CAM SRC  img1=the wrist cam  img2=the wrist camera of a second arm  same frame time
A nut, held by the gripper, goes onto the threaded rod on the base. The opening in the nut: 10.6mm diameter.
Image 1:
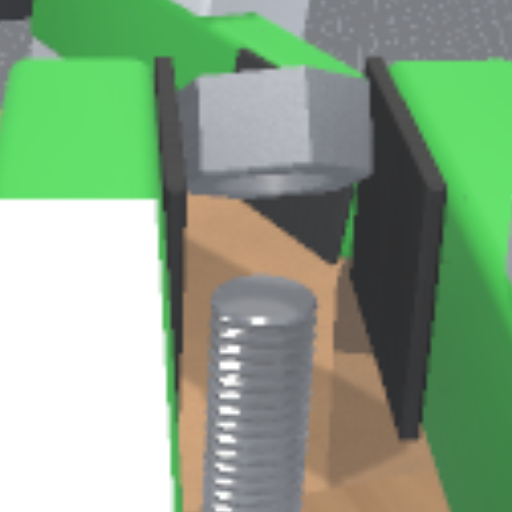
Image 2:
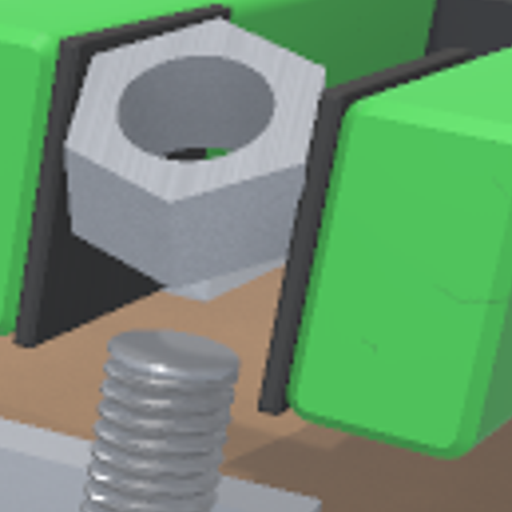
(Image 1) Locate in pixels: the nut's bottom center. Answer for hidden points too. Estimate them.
(272, 183)
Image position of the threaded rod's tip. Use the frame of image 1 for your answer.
(264, 296)
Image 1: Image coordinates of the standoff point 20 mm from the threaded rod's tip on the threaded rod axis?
(274, 89)
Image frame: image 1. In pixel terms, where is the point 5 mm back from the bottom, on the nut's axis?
(269, 128)
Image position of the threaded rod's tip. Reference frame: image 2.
(174, 349)
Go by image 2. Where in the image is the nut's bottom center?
(197, 198)
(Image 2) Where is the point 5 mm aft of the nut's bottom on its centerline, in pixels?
(196, 145)
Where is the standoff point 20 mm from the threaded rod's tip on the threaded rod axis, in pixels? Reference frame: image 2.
(222, 74)
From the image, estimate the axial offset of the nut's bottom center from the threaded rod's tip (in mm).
11
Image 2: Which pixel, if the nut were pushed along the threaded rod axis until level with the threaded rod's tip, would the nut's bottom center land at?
(171, 348)
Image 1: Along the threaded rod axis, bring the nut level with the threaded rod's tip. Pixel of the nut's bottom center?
(267, 296)
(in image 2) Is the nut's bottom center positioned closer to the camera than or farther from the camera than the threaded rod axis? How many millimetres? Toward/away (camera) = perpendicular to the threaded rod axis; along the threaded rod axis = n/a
0 mm
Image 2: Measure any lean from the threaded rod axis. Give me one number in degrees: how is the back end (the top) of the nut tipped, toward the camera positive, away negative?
+30.7°
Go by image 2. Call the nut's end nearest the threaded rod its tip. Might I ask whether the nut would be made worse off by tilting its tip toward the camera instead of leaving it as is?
No
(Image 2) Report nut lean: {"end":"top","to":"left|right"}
{"end":"top","to":"left"}
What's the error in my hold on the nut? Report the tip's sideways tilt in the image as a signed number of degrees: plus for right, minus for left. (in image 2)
8.2°
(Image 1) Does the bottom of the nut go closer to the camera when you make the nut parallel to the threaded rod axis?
no
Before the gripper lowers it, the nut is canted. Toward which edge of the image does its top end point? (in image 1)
Left
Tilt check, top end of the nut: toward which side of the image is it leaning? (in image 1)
Left
